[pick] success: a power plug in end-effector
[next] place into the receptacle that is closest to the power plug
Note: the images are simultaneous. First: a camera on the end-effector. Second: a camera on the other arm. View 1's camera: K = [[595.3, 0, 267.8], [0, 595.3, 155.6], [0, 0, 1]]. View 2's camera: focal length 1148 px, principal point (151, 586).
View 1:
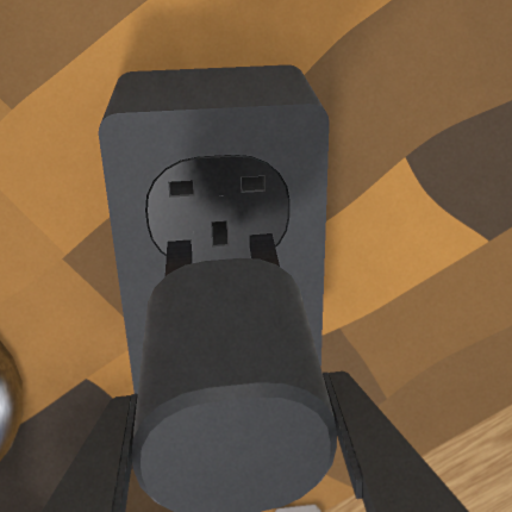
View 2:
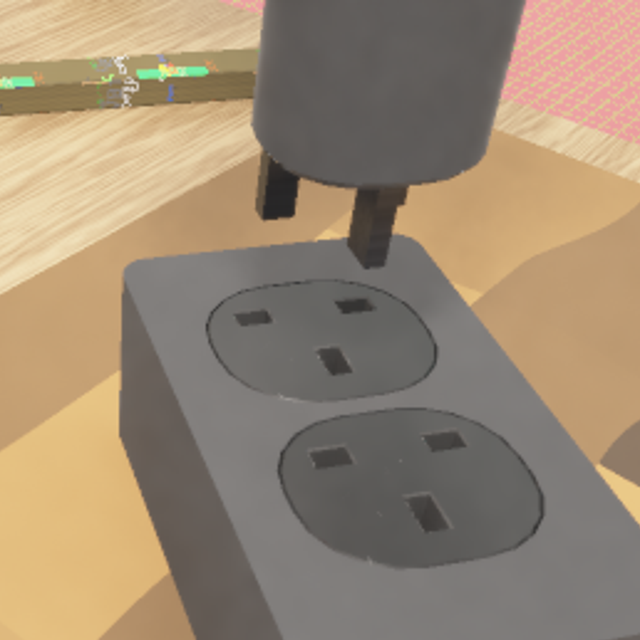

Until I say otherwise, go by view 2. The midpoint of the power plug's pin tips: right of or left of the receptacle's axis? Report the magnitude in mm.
Right, 2 mm

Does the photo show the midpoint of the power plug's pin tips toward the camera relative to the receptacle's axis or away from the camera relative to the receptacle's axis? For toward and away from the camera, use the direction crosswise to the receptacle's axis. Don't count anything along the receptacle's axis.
Toward

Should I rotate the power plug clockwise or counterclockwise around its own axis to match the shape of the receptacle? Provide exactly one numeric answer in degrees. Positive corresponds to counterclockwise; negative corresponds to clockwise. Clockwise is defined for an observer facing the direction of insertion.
0

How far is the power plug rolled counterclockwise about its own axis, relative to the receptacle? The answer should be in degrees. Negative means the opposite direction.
0
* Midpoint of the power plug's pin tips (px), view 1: (222, 271)
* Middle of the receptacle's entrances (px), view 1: (218, 213)
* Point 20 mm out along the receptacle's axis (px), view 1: (221, 248)
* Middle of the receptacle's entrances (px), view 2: (321, 337)
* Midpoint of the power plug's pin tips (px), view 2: (349, 235)
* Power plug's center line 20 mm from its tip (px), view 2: (369, 128)
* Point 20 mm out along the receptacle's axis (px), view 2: (337, 247)
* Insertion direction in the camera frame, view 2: [-0.04, 0.68, 0.73]
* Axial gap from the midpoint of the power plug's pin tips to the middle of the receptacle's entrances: 25 mm
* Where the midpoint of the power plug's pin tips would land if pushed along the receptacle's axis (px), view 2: (327, 350)
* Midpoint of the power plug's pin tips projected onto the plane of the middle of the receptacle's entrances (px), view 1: (218, 225)
